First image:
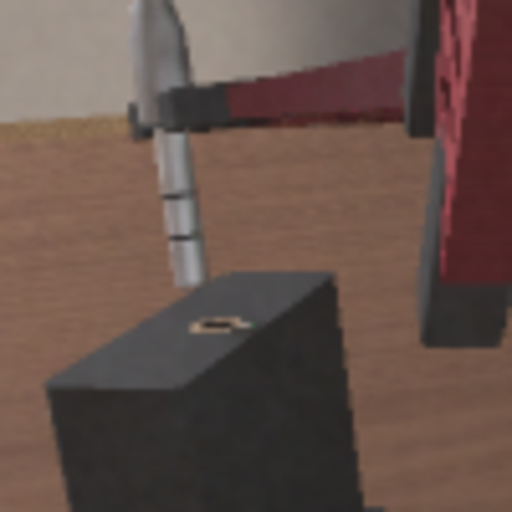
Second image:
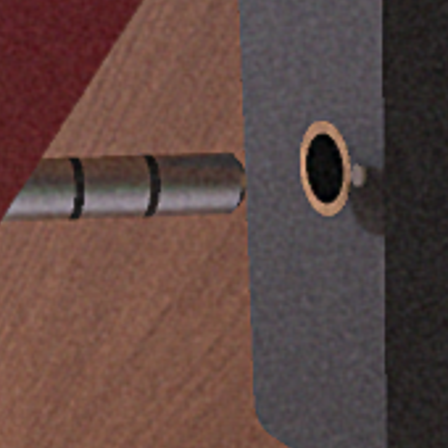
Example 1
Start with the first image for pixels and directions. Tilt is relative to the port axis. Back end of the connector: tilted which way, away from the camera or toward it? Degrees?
Away from the camera, 6°

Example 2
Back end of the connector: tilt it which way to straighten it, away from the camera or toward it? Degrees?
Toward the camera, 6°

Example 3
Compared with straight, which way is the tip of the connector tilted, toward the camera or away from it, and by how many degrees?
Toward the camera, 6°

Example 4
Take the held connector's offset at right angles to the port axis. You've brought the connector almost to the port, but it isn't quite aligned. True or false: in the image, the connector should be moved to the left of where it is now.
False

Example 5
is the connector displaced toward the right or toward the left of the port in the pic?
toward the left

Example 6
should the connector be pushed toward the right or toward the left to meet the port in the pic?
toward the right

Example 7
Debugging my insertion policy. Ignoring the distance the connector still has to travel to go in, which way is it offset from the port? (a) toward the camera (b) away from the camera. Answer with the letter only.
b

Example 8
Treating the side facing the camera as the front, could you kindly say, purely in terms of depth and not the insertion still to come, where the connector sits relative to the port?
Behind it
